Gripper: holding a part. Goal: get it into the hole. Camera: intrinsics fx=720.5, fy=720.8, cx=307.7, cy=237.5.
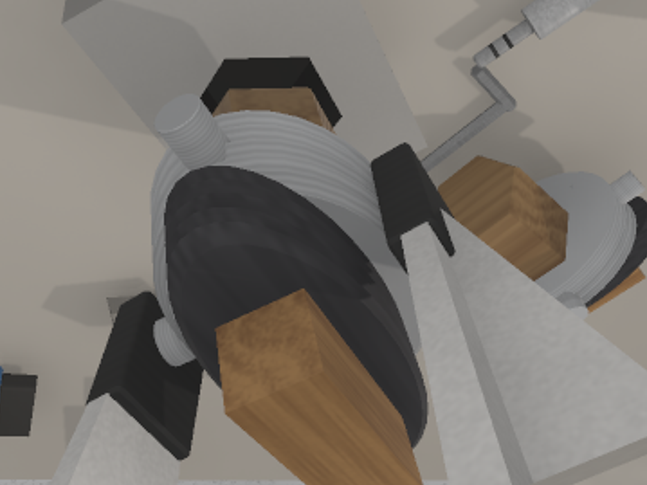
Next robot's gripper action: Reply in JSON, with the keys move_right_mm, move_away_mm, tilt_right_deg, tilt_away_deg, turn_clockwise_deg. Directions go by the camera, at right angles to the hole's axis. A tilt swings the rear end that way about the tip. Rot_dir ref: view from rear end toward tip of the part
{"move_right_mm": 0.8, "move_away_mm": 2.1, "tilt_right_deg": -1, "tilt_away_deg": 0, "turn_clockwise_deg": -1}
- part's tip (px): [265, 143]
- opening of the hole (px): [265, 119]
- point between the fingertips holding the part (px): [282, 264]
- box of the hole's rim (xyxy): [189, 57, 338, 174]
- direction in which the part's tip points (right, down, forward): [-0.18, -0.68, 0.71]
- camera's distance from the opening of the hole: 13.5 cm
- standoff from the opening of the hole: 10.1 mm
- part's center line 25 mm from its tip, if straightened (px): [286, 244]
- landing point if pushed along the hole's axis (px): [258, 110]
